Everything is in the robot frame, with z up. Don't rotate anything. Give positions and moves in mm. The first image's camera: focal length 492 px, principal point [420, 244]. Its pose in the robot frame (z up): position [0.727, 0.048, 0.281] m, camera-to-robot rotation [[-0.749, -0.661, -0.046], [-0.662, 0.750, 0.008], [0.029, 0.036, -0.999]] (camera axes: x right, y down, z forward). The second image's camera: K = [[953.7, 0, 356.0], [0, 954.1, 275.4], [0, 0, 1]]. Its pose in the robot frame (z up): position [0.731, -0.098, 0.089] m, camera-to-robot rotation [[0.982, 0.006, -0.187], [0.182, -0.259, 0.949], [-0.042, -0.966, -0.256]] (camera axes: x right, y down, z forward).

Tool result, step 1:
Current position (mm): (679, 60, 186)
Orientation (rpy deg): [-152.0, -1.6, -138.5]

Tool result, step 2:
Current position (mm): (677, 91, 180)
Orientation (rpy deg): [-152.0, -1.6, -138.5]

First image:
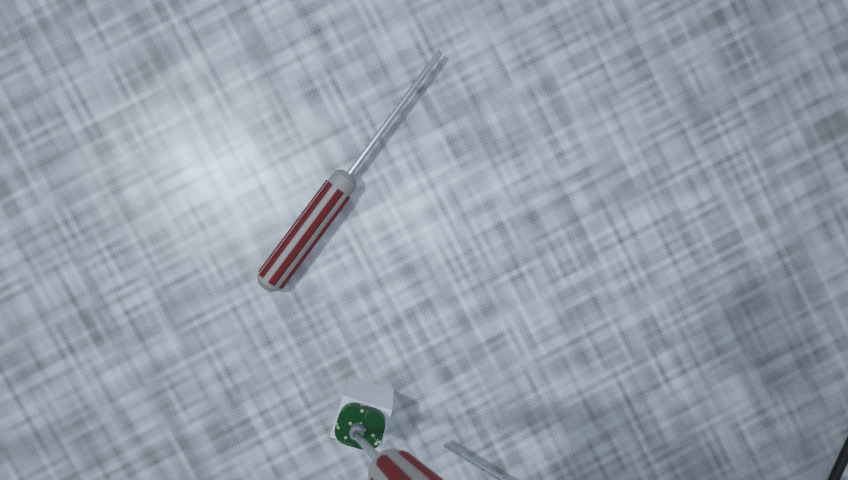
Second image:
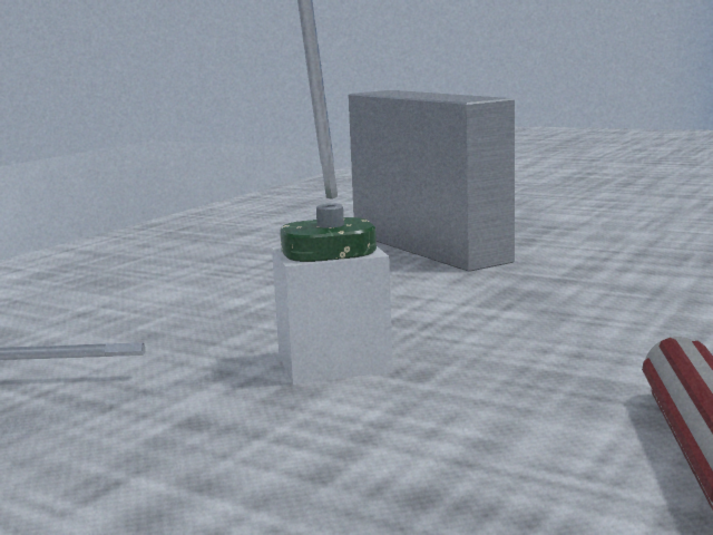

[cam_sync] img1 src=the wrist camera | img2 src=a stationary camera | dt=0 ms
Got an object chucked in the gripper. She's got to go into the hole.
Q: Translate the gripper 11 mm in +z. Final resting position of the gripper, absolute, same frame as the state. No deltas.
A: (677, 91, 191)
